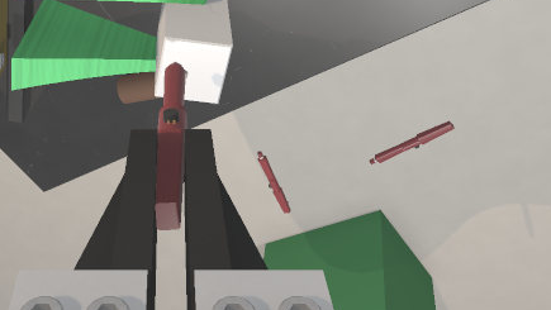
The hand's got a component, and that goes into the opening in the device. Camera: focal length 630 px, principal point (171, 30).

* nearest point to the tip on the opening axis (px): (181, 92)
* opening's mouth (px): (181, 74)
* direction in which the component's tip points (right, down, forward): [0.03, -0.32, 0.95]
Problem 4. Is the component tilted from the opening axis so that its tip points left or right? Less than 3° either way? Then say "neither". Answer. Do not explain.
neither
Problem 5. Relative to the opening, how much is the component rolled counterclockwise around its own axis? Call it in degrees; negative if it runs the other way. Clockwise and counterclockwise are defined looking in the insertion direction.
12
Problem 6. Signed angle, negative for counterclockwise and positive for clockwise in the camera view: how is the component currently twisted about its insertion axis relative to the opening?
-12°
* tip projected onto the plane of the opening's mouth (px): (175, 50)
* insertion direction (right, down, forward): [0.01, -0.56, 0.83]
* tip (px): (175, 68)
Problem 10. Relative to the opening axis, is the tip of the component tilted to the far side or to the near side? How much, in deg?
far side, 15°
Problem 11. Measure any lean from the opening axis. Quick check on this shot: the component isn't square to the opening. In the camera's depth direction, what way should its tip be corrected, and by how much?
Toward the camera, 15°
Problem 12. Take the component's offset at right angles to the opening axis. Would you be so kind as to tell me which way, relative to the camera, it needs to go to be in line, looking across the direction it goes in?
Away from the camera
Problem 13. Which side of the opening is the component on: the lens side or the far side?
the lens side
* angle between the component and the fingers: 8°
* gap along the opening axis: 8.1 mm
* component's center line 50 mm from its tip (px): (170, 168)
